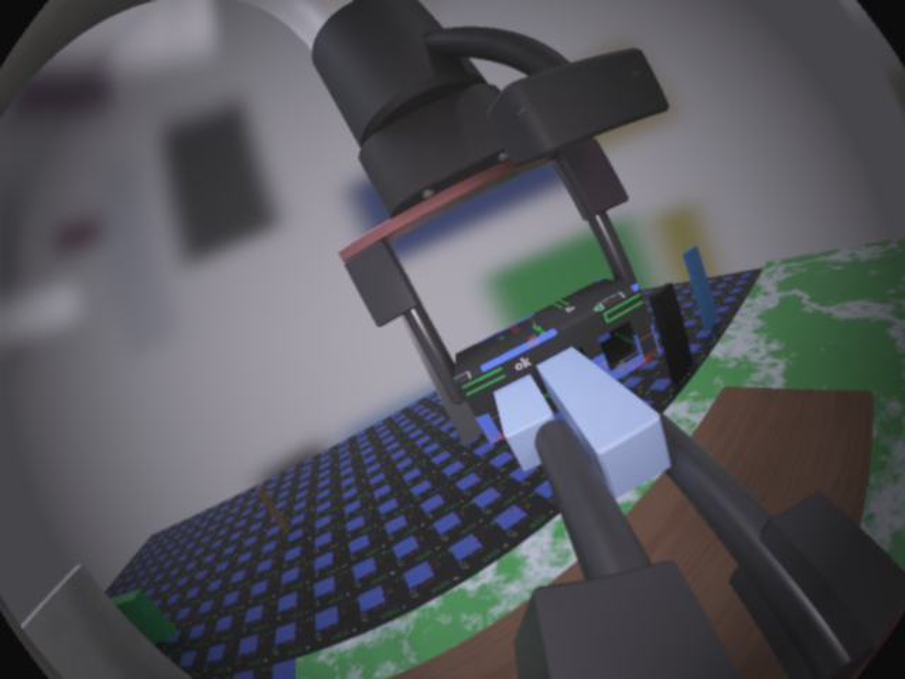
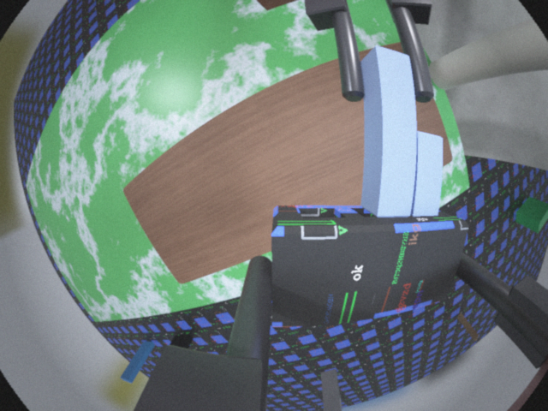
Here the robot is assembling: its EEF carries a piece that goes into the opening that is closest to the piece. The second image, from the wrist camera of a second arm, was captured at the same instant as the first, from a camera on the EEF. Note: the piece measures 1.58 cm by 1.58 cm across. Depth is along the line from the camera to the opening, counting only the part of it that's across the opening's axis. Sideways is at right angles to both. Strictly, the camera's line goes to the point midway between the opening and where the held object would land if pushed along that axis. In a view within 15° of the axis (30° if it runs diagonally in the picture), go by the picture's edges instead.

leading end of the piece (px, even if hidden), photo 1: (561, 373)
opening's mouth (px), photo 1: (571, 373)
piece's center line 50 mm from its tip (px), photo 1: (611, 429)
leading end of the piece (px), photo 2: (384, 212)
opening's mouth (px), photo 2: (373, 212)
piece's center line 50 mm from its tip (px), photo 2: (387, 90)
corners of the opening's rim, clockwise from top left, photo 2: (350, 208), (380, 207), (399, 216), (364, 217)
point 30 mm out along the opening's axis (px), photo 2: (377, 139)
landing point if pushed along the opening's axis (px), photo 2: (384, 213)
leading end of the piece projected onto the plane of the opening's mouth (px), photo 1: (561, 372)

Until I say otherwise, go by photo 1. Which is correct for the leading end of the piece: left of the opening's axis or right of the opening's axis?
left

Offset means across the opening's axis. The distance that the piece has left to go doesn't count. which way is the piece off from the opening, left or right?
left

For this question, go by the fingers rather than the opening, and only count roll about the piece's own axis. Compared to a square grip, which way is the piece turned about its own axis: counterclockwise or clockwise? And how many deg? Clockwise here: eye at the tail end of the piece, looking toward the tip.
counterclockwise, 29°

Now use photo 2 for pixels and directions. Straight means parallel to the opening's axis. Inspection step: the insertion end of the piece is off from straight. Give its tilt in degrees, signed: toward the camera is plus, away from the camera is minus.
-2°
